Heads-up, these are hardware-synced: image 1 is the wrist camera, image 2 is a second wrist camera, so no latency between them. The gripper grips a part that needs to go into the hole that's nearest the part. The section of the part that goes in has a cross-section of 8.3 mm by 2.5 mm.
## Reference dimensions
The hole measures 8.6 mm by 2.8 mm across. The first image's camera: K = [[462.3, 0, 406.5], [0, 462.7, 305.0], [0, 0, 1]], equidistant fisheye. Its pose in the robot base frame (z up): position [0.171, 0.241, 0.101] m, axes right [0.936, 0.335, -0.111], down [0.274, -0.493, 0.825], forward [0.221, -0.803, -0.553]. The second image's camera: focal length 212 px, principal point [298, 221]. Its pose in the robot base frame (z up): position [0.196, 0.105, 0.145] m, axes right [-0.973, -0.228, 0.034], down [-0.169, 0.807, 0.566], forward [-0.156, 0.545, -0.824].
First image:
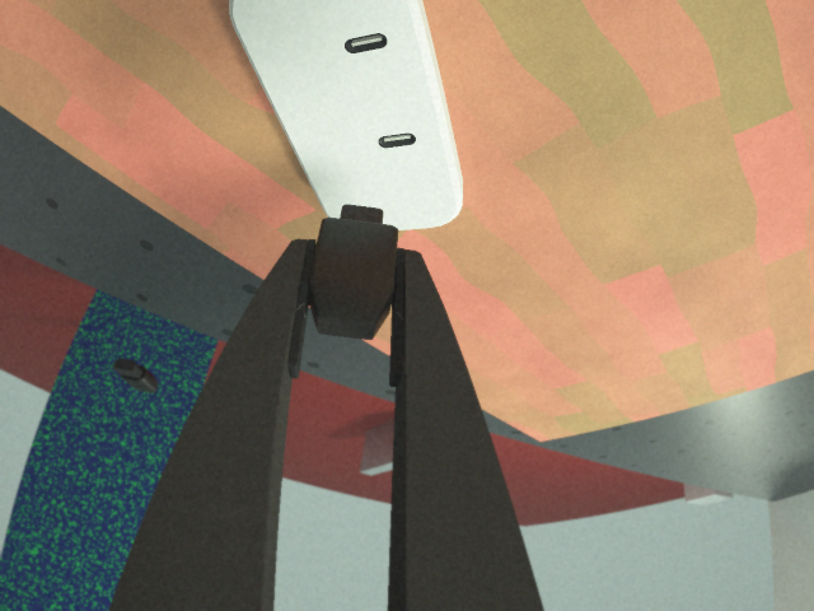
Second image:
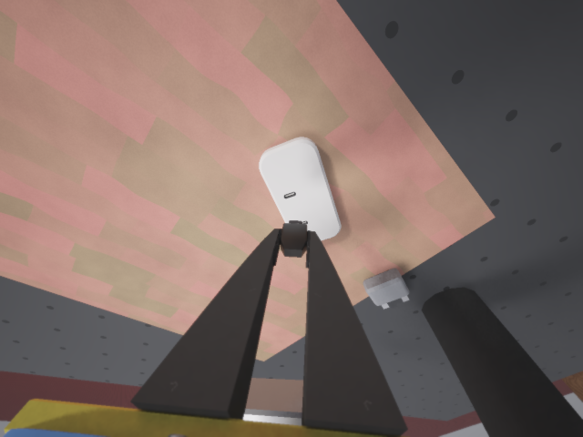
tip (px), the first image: [362, 209]
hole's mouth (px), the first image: [396, 140]
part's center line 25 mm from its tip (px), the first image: [347, 316]
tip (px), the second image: [295, 221]
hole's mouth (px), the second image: [289, 195]
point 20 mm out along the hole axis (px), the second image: [289, 209]
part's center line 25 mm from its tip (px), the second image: [293, 250]
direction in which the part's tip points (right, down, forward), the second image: [0.03, -0.59, 0.81]
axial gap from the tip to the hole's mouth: 29 mm
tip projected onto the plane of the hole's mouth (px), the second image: [294, 199]
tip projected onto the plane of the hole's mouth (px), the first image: [384, 127]

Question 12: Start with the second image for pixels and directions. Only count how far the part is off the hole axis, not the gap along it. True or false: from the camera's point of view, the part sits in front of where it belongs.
False

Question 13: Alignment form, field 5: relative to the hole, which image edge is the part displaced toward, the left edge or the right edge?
Right edge

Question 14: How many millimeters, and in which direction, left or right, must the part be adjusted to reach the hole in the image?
3 mm, left

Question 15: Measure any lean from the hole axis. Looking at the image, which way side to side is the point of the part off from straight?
Right

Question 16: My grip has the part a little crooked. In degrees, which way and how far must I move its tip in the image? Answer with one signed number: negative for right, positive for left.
3.9°

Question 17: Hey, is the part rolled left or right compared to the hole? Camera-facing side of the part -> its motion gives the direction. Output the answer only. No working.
right

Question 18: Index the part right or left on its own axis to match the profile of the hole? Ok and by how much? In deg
left, 22.4°

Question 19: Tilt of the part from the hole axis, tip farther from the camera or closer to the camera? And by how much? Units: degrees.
closer, 1.6°

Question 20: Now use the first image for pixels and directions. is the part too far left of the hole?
yes

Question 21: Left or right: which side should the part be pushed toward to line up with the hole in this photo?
right
